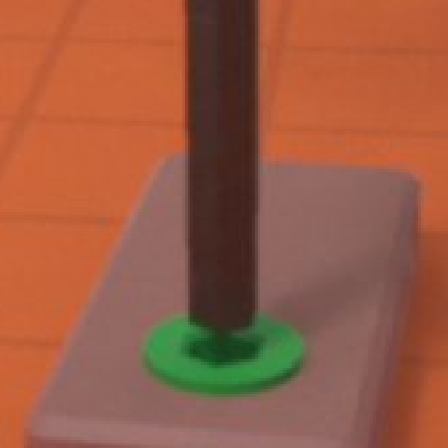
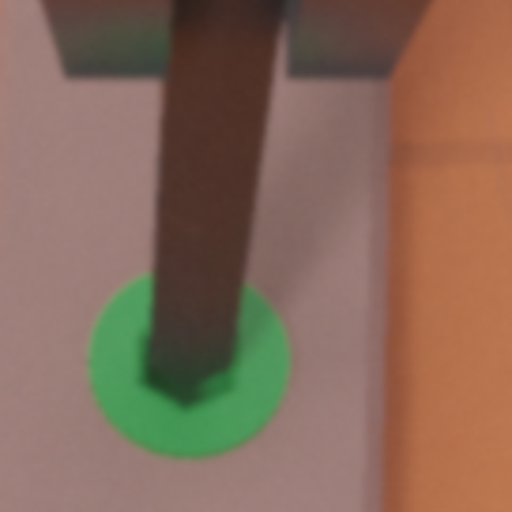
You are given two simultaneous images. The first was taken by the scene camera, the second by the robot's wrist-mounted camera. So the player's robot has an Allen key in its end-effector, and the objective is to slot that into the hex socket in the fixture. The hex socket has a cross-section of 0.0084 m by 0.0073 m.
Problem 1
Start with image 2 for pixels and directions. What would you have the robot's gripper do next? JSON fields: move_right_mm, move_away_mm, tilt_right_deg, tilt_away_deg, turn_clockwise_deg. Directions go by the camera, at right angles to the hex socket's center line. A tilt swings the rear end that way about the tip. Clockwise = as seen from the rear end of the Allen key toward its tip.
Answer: {"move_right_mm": 0.0, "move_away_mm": 0.0, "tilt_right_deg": 0, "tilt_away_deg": 1, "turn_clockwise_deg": 3}
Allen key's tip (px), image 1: (223, 319)
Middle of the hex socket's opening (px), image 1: (222, 345)
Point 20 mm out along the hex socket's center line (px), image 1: (224, 172)
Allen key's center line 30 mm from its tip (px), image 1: (222, 54)
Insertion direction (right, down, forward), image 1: [0.00, 0.90, 0.43]
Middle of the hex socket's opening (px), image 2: (188, 358)
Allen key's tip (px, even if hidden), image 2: (190, 346)
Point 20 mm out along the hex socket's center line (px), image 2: (198, 268)
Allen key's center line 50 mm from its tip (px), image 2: (215, 90)
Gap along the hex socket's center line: 3.1 mm
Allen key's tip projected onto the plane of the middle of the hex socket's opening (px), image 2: (188, 359)
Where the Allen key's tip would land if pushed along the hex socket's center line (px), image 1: (222, 345)
